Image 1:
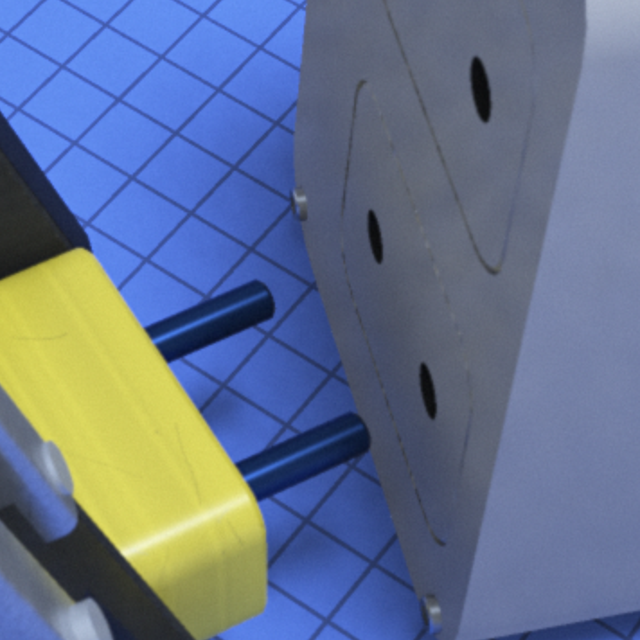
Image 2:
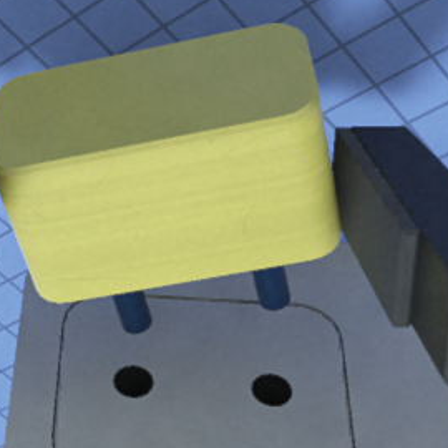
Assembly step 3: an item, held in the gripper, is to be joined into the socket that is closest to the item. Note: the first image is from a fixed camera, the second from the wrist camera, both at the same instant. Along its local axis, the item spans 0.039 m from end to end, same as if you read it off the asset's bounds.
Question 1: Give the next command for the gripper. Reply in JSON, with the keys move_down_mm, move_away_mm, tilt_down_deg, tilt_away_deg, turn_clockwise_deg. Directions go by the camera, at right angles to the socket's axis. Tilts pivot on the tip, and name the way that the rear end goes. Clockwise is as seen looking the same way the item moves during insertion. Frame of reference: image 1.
{"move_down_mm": -3.4, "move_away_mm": -4.8, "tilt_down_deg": -13, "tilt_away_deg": 7, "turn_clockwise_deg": 4}
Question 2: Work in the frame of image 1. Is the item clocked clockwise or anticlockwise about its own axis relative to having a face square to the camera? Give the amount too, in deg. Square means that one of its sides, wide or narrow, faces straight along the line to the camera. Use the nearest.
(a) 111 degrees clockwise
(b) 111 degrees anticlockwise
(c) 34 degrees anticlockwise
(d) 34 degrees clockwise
c
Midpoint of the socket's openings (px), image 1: [400, 312]
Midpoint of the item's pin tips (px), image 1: [314, 362]
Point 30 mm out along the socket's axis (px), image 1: [101, 363]
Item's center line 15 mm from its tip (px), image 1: [180, 421]
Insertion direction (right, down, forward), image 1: [0.98, -0.16, 0.13]
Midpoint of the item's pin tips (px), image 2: [205, 313]
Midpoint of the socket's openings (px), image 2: [202, 385]
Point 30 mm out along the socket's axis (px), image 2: [222, 234]
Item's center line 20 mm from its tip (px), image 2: [177, 207]
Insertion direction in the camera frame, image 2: [0.00, 0.74, 0.68]
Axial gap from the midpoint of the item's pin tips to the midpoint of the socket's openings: 8.5 mm
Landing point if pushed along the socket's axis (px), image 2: [200, 352]
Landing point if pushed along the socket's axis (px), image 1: [395, 347]
